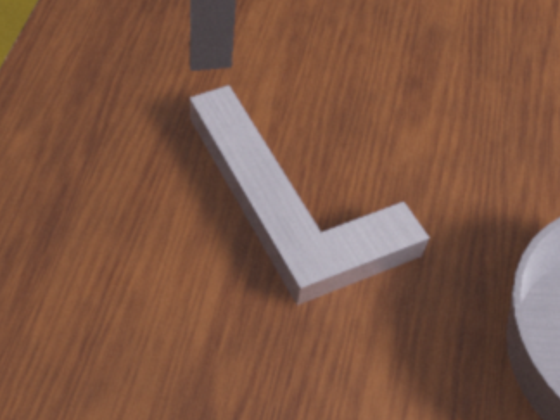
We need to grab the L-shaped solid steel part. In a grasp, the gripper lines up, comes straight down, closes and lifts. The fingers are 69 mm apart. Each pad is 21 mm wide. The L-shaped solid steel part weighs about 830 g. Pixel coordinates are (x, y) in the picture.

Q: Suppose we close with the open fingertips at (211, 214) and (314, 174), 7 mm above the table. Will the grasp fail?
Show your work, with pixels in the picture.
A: Way in: clear.
The fingers overlap it by 12 mm from their tips.
Width at the pads: 27 mm
Once gripped, the pads press on it head-on.
Weight: about 830 g
Center of mass: (289, 202), 16 mm horizontally from the middle of where it's gripped
The pads can hold that.
Answer: No.
